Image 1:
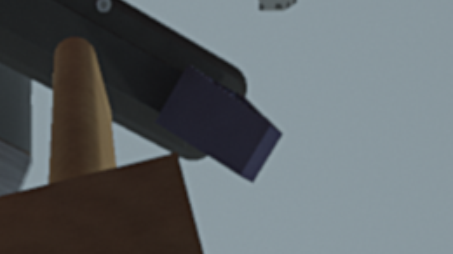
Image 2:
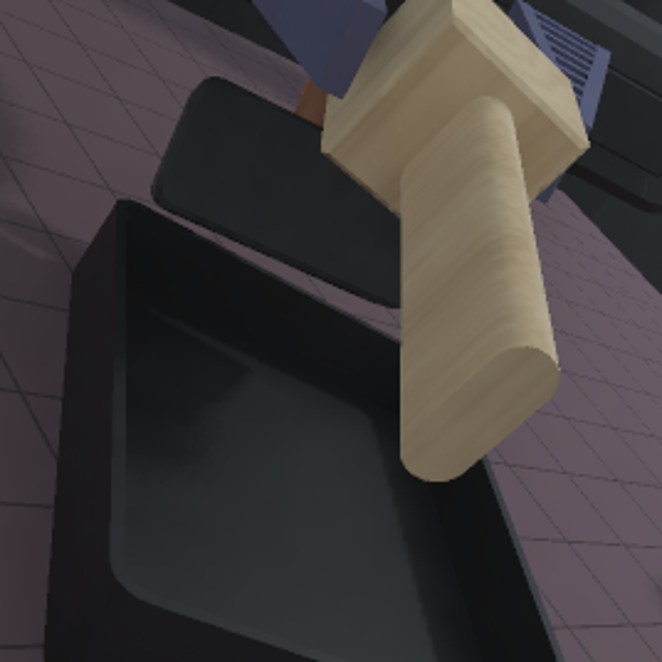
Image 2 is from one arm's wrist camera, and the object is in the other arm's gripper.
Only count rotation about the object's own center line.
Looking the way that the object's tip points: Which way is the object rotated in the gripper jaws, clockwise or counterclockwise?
counterclockwise
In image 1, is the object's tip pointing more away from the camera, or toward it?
away
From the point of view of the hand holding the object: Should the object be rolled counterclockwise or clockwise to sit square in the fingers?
clockwise
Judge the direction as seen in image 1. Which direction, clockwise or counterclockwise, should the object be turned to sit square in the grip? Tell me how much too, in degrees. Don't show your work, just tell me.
14.7° clockwise
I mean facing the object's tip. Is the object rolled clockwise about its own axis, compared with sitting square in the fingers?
yes
